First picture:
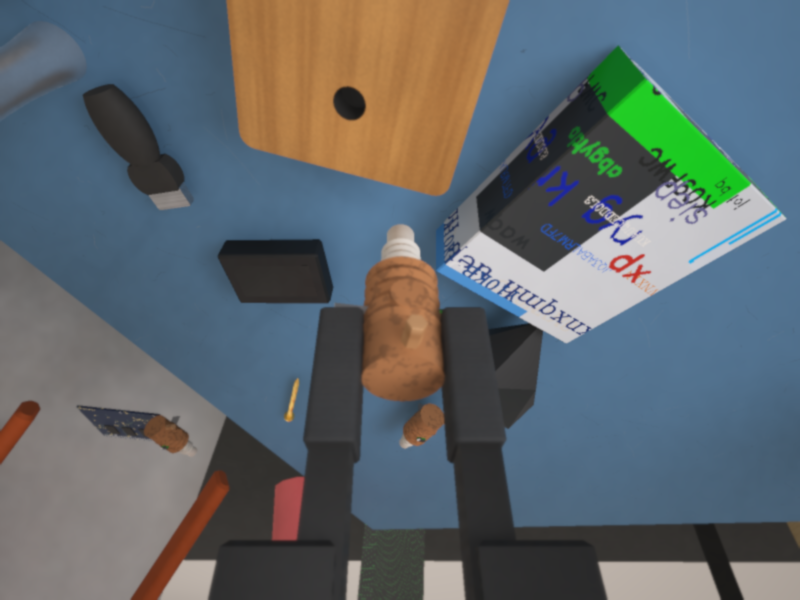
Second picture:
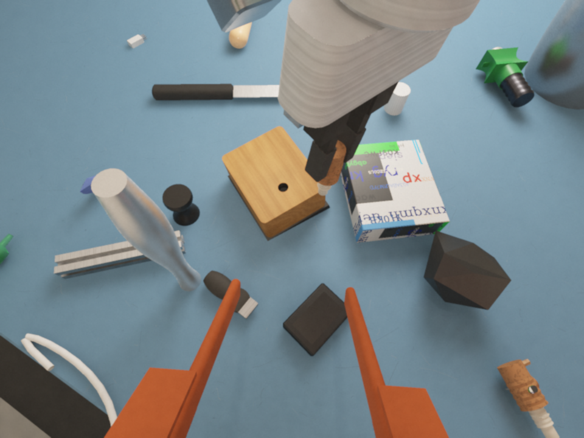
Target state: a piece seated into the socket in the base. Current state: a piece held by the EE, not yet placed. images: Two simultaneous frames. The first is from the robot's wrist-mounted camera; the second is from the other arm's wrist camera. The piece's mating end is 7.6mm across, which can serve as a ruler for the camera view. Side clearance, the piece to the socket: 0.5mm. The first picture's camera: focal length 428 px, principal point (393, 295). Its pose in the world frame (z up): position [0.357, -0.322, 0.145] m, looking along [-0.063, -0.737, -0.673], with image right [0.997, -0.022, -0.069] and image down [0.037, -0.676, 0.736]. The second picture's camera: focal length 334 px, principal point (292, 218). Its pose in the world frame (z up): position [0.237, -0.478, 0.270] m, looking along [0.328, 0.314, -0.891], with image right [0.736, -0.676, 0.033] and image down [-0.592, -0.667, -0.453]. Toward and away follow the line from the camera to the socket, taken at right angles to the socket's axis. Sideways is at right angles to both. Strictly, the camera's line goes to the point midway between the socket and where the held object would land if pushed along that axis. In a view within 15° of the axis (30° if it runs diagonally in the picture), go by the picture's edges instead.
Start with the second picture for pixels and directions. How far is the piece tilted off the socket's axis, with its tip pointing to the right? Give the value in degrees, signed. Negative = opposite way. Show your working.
Tip at (322, 191)
10 mm back along its center line: (324, 183)
If it were straight, that would be at (322, 185)
The difference has a component of 1.9 px to the right
At about 1.35 px/mm, that's 1.9 / 1.35 = 1.4 mm
Its back end leans asin(1.4 / 10) = 8° that way, so its tip points to the left
Answer: -8
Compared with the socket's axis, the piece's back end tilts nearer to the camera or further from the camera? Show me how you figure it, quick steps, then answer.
Tip at (322, 191)
10 mm back along its center line: (324, 183)
If it were straight, that would be at (322, 185)
The difference has a component of 1.4 px further from the camera
At about 1.18 px/mm, that's 1.4 / 1.18 = 1.2 mm
Its back end leans asin(1.2 / 10) = 7° that way, so its tip points nearer to the camera
Answer: Further
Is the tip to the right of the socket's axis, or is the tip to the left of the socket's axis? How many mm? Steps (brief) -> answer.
Tip at (322, 191), socket at (283, 187)
Gap along the axis ≈ 12.6 mm
Pushed straight in, it lands at (322, 199)
Its miss has a component of 38.1 px to the right
Scale that way ≈ 1.23 px/mm
Offset = 38.1 / 1.23 = 31.0 mm
Answer: 31.0 mm right
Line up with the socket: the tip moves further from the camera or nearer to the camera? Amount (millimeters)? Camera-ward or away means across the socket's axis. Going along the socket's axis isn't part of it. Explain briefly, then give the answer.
The second picture: tip at (322, 191), socket at (283, 187)
The first picture: tip at (400, 234), socket at (349, 103)
Let g be the gap along the axis, d the offset away from the second picture's camera, and s the offset to the right in the second picture
s ≈ 31.0 mm
In the second picture it looks -9.0 mm out along the axis: 0.49 g + 0.87 d - 0.1 s = -9.0
In the first picture it looks 19.8 mm out along the axis: 0.46 g - 0.89 d + 0.05 s = 19.8
Solving: g = 12.7 mm, d = -13.9 mm
Answer: 13.9 mm further
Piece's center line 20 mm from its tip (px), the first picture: (401, 284)
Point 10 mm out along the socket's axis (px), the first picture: (338, 120)
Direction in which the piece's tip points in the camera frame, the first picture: [0.00, -0.72, 0.70]
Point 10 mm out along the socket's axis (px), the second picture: (281, 181)
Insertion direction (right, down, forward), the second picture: [0.07, 0.40, 0.92]
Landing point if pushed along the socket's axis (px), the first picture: (407, 209)
